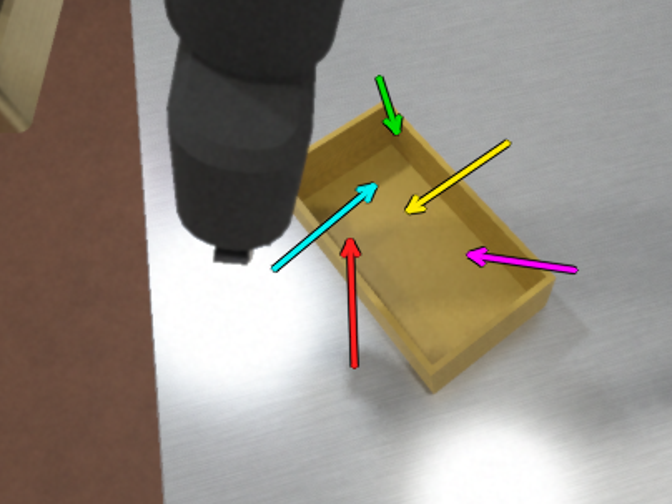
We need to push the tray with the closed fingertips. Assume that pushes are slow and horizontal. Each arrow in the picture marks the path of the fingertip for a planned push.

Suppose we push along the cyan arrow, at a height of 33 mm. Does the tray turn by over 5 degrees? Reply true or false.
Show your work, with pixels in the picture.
The push goes from (274, 268) to (373, 186).
In the picture, it goes mostly right.
The center of mass is at (409, 243). Projected to the push's height, it's at (407, 231).
The push's line passes above the center of mass.
Pushing right, above the center of mass, turns it clockwise.
Answer: true
